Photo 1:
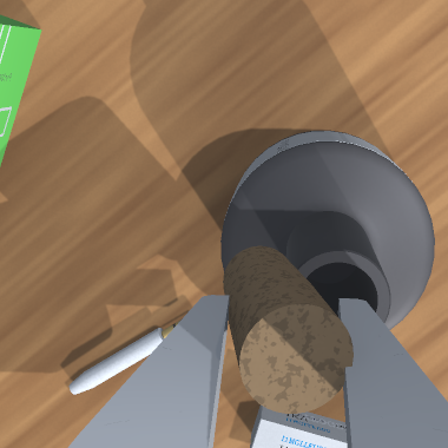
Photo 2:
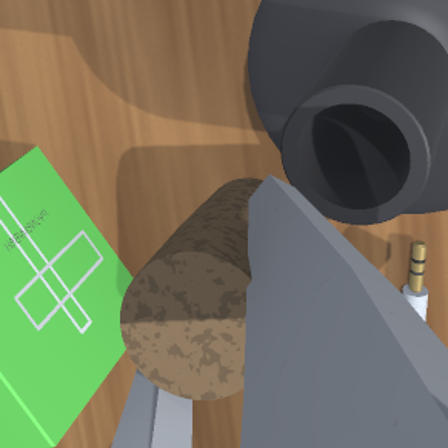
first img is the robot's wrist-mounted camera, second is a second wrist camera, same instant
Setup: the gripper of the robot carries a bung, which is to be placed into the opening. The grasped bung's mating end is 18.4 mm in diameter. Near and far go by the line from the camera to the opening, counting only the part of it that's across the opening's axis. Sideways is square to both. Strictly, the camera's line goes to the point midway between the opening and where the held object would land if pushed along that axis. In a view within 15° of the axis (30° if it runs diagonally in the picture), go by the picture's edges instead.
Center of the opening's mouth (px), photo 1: (338, 300)
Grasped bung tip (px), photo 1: (258, 280)
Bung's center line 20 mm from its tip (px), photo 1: (274, 312)
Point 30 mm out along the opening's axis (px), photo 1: (348, 353)
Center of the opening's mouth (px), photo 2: (353, 157)
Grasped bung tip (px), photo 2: (250, 224)
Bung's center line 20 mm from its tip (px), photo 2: (228, 265)
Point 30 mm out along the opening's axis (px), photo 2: (311, 240)
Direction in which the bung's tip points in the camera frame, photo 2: [0.20, -0.16, 0.97]
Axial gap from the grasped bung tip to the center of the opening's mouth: 6.0 mm
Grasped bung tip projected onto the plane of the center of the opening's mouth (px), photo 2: (260, 209)
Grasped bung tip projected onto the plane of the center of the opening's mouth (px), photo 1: (259, 272)
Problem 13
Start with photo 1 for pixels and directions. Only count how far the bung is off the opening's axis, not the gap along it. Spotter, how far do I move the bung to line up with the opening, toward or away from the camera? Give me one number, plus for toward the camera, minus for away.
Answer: -7.6 mm
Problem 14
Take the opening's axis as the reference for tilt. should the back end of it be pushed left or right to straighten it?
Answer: left
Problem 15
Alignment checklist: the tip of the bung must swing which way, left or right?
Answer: right
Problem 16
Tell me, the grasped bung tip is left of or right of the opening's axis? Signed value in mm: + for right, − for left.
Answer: -18.1
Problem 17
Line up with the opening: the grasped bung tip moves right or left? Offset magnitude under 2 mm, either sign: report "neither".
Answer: Right
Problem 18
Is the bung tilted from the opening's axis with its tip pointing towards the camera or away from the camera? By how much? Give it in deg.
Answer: 1.4 degrees towards
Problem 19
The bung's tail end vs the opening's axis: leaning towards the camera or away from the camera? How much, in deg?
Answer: 1.4 degrees away
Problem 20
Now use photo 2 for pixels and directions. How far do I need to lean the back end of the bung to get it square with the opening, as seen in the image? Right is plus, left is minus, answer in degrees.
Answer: -2.3°
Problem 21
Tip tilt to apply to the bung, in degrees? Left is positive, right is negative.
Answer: -2.3°
